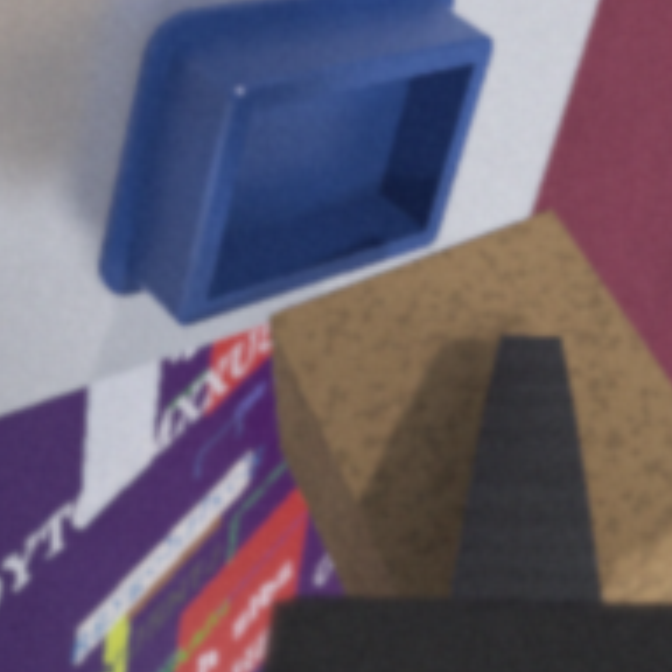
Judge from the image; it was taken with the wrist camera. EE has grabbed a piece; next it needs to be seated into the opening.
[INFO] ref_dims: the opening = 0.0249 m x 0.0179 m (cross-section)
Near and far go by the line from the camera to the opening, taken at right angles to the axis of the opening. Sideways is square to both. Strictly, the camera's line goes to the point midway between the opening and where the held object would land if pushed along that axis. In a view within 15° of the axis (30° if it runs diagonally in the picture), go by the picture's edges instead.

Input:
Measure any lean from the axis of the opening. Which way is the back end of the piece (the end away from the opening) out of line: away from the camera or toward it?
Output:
Toward it
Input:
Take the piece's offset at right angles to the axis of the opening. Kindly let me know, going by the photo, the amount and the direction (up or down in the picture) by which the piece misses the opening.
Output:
Down, 5.5 mm
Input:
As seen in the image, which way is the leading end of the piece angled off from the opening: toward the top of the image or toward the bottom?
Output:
top
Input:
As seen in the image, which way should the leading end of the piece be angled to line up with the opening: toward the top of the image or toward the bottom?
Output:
bottom
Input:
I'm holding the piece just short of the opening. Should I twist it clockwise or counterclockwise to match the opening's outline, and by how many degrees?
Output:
Clockwise, 21.0 degrees.
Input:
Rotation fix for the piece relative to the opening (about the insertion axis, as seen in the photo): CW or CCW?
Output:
CW
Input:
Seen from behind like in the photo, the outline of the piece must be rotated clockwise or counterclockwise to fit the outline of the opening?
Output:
clockwise
